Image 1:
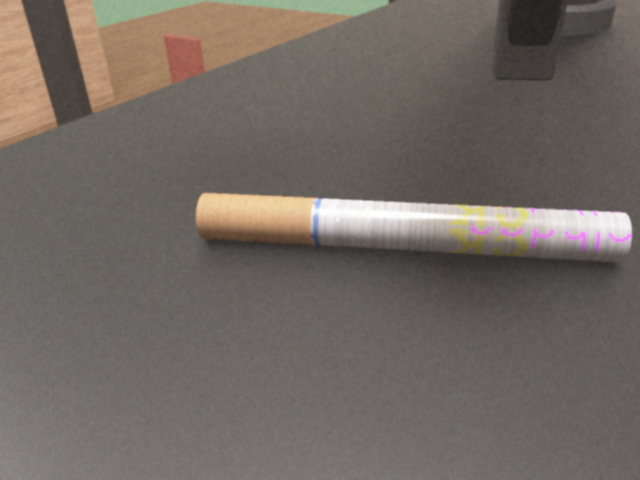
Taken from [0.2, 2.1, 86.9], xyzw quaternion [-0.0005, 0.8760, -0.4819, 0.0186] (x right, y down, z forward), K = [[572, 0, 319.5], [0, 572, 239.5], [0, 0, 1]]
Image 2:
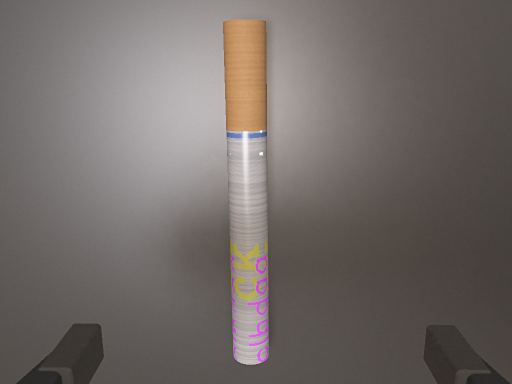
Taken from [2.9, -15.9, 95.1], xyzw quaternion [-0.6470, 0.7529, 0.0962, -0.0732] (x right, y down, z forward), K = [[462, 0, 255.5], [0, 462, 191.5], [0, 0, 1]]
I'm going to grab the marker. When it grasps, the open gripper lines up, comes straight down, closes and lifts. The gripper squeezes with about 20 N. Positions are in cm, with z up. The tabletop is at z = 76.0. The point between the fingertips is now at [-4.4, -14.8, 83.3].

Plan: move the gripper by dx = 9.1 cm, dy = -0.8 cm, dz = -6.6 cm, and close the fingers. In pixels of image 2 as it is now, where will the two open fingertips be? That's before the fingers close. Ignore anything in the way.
[127, 30] and [371, 28]

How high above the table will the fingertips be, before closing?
0.7 cm

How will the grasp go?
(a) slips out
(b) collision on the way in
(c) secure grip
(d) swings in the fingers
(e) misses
c

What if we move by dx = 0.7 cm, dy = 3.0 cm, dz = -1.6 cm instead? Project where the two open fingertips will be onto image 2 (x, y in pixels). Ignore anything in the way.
[25, 306] and [311, 307]

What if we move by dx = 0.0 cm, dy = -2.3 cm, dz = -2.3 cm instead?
[192, 294] and [469, 295]
